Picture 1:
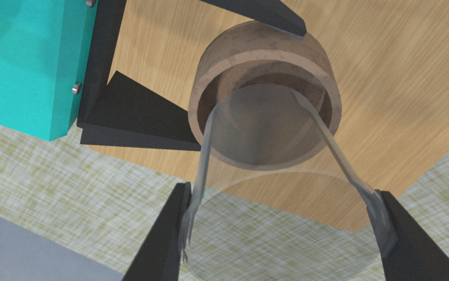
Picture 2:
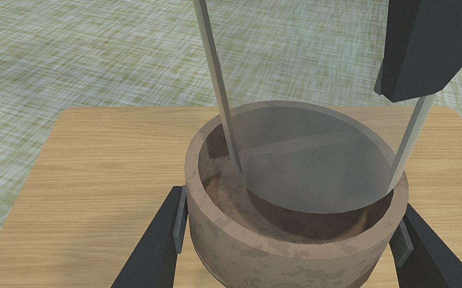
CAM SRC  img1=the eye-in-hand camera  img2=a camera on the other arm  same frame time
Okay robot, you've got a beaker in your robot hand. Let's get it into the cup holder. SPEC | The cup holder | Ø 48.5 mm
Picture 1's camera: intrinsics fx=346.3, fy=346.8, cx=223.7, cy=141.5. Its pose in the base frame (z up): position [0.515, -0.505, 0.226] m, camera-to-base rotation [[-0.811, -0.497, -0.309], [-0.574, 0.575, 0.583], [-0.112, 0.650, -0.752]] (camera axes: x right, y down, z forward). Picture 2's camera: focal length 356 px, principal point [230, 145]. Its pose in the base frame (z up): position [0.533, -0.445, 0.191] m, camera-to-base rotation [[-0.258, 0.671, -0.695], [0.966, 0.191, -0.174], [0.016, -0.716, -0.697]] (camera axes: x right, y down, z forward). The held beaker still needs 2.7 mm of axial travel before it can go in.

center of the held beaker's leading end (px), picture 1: [261, 134]
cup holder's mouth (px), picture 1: [263, 119]
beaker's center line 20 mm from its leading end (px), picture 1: [268, 171]
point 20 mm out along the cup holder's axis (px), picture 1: [264, 158]
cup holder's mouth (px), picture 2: [293, 161]
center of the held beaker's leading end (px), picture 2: [313, 150]
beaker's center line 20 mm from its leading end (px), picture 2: [318, 79]
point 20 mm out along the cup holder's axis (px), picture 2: [306, 95]
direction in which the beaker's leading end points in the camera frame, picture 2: [0.09, 0.78, 0.61]
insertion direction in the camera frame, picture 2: [-0.03, 0.75, 0.66]
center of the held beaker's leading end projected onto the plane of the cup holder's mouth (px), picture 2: [311, 158]
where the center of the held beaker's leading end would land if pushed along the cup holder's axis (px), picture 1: [261, 129]
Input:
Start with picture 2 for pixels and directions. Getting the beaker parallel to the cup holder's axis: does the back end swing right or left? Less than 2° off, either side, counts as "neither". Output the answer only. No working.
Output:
right
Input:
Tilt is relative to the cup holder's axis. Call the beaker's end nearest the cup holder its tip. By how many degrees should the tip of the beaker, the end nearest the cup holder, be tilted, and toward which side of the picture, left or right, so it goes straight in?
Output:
7.1° to the left
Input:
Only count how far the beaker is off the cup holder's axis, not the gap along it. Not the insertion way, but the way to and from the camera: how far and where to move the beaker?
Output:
3 mm closer to the camera
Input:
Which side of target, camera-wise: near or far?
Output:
Far.
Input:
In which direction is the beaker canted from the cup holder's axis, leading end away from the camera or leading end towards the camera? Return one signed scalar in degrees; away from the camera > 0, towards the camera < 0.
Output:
-1.3
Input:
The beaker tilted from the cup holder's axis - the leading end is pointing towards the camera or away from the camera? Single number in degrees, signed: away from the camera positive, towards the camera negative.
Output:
-1.3
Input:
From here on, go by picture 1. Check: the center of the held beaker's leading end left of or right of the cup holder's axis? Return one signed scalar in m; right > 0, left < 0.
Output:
-0.001
